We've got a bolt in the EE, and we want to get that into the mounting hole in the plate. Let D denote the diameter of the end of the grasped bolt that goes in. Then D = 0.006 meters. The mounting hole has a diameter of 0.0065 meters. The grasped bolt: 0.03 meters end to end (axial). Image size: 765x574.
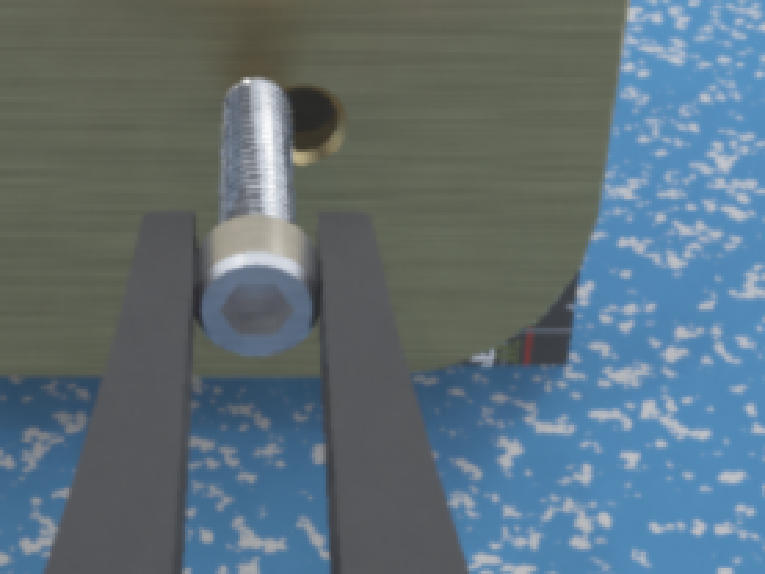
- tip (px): [256, 106]
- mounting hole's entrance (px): [302, 124]
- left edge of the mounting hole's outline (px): [265, 125]
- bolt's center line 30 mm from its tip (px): [256, 308]
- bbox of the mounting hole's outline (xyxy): [265, 92, 338, 155]
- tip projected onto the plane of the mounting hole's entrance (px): [256, 100]

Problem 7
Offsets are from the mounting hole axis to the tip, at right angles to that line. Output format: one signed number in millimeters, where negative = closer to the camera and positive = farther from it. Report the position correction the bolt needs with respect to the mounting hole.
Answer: 3

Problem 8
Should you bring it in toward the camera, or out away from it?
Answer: Out away from it

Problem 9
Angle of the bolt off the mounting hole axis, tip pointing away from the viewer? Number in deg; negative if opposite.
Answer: 0
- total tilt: 0 degrees
